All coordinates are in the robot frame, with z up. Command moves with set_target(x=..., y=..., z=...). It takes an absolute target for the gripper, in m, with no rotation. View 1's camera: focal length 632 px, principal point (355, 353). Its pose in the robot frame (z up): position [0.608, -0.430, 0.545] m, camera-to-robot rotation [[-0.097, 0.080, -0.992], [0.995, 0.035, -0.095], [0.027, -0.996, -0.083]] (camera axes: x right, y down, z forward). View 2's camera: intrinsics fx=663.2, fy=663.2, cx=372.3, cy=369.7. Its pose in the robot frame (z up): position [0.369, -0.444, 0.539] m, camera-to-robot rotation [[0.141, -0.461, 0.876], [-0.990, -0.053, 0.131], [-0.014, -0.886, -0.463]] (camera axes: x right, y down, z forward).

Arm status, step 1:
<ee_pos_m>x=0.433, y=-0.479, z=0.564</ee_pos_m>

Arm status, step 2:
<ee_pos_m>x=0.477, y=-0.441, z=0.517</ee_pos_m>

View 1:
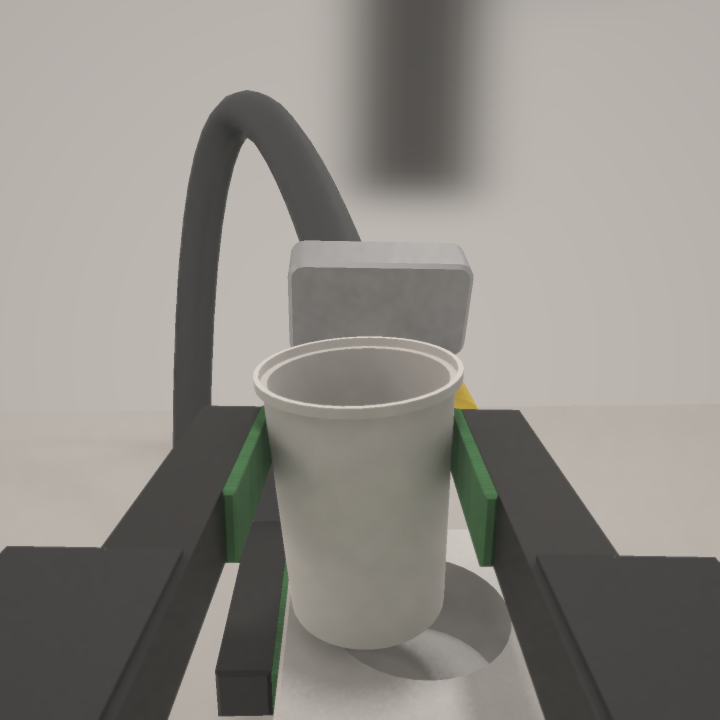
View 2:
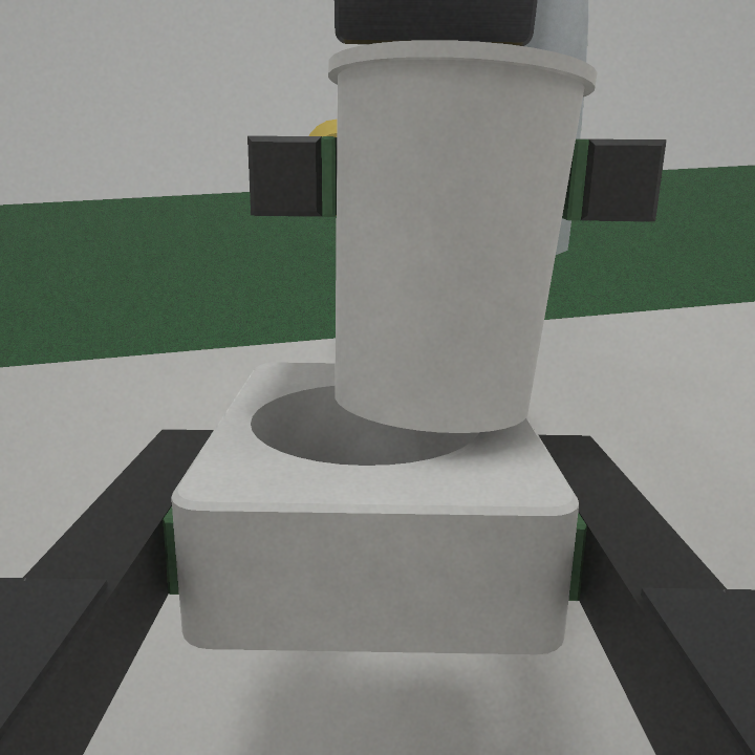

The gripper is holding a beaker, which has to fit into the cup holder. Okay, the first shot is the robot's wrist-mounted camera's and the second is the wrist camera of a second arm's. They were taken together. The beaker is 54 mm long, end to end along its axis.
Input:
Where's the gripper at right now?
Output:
x=0.477, y=-0.441, z=0.517

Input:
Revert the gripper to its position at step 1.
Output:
set_target(x=0.433, y=-0.479, z=0.564)
